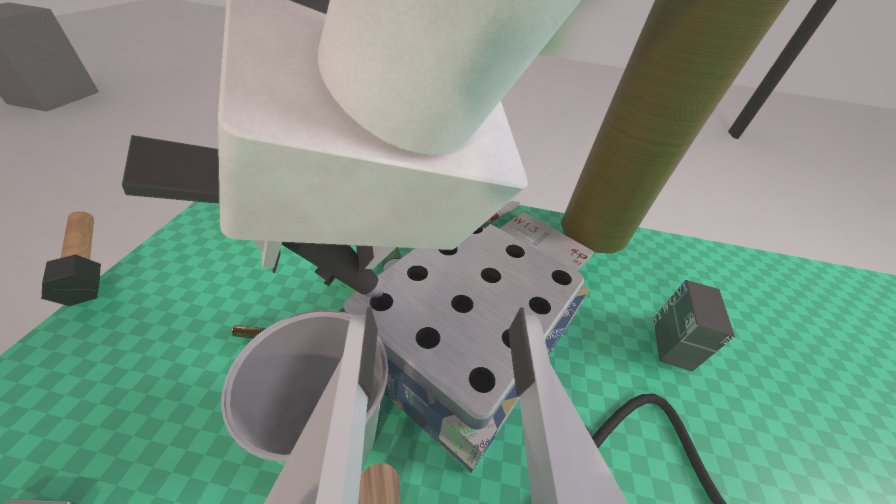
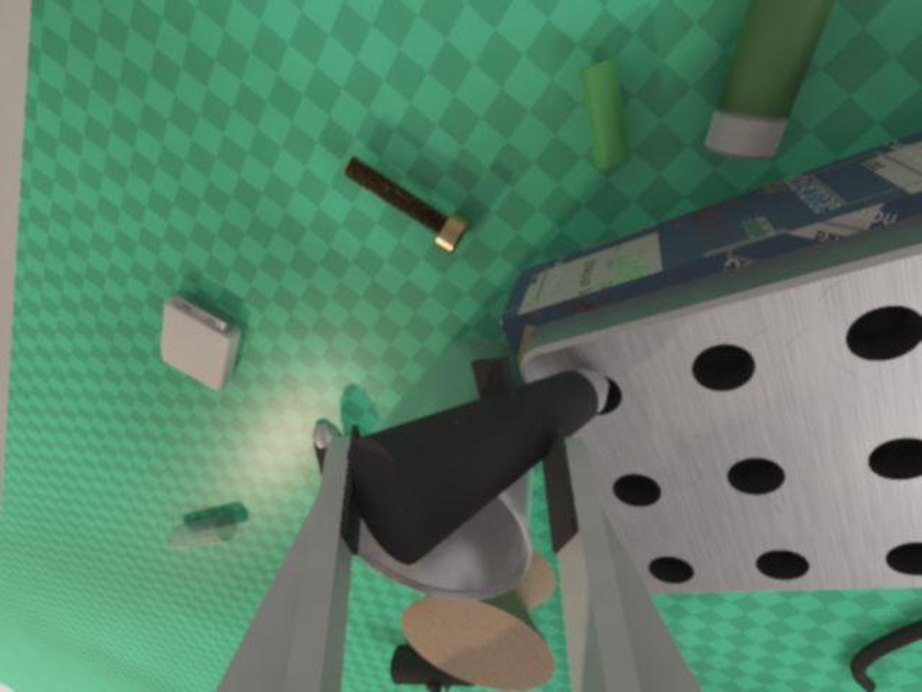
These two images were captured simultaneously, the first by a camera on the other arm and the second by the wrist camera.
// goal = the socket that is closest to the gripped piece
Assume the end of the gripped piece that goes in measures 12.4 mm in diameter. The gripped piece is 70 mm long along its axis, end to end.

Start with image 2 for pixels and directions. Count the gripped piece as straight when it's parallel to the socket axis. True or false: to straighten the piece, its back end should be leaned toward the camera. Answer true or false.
false
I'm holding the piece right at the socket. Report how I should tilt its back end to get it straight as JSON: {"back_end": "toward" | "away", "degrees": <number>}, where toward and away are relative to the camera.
{"back_end": "away", "degrees": 11.0}
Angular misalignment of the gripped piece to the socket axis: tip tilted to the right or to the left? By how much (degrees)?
right, 30.6°
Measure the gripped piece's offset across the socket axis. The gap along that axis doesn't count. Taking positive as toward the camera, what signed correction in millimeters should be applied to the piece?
-5.2 mm
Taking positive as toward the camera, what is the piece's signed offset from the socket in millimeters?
+5.2 mm
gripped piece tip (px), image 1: (379,293)
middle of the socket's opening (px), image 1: (381,301)
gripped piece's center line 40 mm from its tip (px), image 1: (335,256)
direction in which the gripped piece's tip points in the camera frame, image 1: [0.45, 0.57, 0.69]
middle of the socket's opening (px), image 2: (595,395)
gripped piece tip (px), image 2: (599,383)
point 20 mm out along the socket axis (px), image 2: (590,444)
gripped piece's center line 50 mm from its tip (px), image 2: (463,457)
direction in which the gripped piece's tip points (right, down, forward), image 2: [0.73, -0.25, 0.63]
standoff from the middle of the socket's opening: 1.6 mm
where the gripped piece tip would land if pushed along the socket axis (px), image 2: (599,380)
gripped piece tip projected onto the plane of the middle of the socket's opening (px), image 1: (379,295)
